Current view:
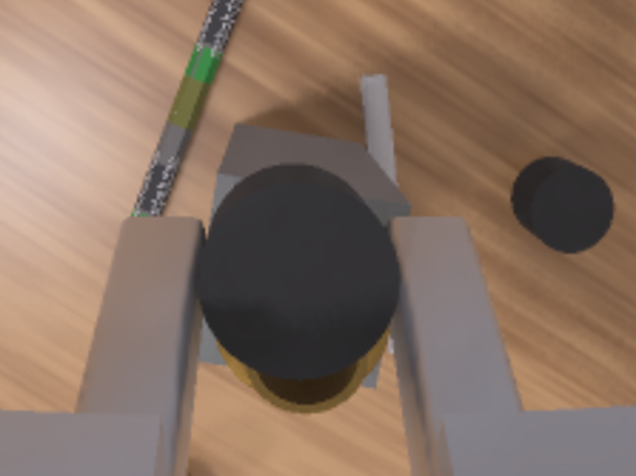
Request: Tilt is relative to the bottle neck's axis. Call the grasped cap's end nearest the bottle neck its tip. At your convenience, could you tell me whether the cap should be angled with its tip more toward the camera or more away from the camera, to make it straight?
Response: Toward

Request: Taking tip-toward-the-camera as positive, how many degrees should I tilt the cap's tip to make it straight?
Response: 2 degrees

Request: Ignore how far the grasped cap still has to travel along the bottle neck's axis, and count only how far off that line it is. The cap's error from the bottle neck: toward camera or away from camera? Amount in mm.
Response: Toward camera, 17.3 mm.

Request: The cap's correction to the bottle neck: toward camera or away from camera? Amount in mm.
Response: Away from camera, 17.3 mm.

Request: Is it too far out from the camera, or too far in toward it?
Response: Too far in toward the camera, 17.3 mm.
